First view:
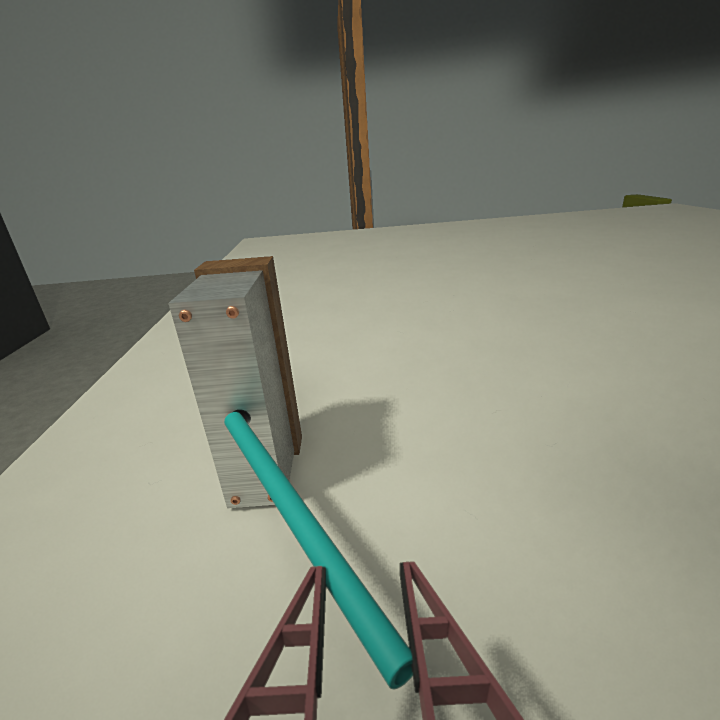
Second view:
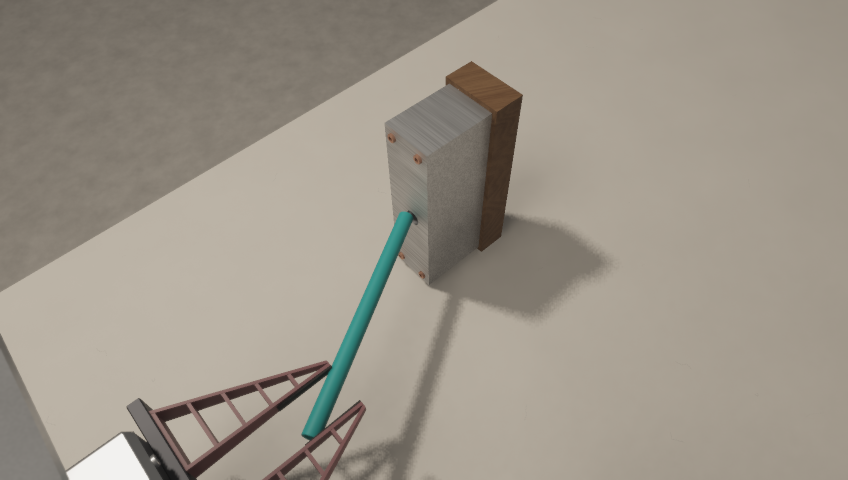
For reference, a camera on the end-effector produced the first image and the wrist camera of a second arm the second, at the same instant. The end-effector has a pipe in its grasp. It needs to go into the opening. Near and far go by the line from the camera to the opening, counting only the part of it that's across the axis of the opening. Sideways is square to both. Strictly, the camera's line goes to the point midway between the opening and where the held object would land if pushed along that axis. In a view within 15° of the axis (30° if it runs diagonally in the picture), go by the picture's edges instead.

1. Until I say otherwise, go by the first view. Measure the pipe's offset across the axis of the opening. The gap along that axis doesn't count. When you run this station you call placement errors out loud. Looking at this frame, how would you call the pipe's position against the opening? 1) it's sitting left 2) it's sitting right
1
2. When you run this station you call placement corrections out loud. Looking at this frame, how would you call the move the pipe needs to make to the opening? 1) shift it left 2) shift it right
2
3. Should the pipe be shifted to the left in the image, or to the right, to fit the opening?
It should be shifted to the right.
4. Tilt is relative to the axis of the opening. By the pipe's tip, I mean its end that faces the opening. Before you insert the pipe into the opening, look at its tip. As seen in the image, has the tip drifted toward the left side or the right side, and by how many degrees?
The left side, 26.2 degrees
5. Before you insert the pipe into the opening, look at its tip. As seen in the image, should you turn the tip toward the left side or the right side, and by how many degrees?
The right side, 26.2 degrees
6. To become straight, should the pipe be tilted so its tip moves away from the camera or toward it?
It should be tilted so its tip moves toward the camera.
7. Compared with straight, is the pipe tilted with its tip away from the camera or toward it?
It's tilted with its tip away from the camera.
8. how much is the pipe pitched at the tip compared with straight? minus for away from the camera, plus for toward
-16.4°
